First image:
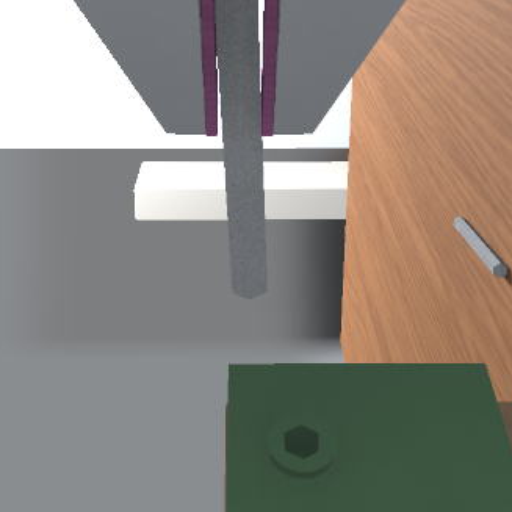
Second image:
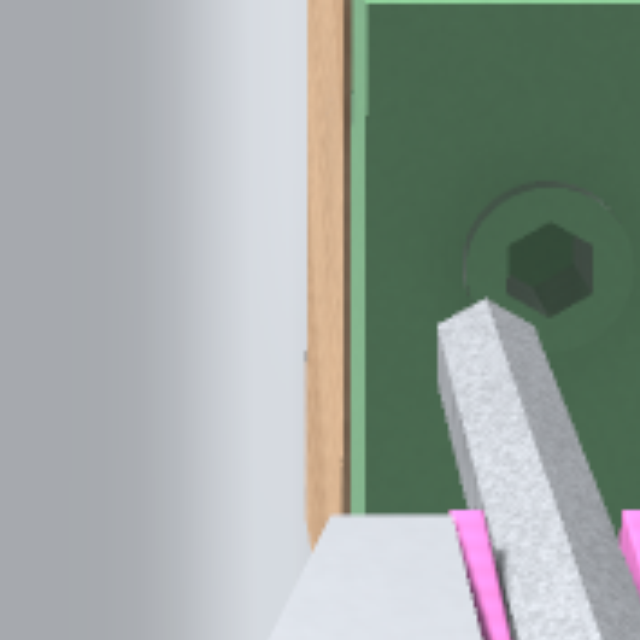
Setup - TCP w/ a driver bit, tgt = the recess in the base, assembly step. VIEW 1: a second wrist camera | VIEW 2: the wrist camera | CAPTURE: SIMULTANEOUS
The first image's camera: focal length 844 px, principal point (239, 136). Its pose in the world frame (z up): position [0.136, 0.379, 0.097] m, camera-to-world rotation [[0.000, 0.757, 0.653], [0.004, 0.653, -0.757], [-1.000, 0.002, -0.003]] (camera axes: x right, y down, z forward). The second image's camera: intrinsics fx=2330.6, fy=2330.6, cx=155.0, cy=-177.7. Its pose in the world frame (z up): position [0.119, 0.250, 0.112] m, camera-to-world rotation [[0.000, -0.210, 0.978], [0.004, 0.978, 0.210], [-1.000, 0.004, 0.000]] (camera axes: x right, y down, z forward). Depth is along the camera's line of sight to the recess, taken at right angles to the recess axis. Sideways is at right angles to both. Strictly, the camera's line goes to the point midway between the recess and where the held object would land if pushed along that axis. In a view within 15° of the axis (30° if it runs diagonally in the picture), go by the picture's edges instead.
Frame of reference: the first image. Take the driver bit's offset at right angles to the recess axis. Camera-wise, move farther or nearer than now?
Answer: Nearer

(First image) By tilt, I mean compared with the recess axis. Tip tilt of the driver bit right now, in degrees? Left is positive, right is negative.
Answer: -2°

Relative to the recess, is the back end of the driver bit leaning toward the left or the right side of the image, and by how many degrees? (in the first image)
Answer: Toward the left side, 2 degrees
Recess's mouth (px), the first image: (302, 441)
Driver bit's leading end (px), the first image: (249, 287)
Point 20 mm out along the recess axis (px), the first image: (307, 354)
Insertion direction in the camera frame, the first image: [0.00, 0.83, 0.56]
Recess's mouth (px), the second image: (550, 270)
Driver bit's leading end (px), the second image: (484, 350)
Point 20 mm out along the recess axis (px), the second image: (610, 371)
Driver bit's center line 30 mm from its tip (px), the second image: (560, 593)
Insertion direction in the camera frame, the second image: [0.00, -0.09, 1.00]
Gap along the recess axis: 29.3 mm
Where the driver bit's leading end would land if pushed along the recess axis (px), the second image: (420, 205)
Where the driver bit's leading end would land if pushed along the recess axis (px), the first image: (248, 419)
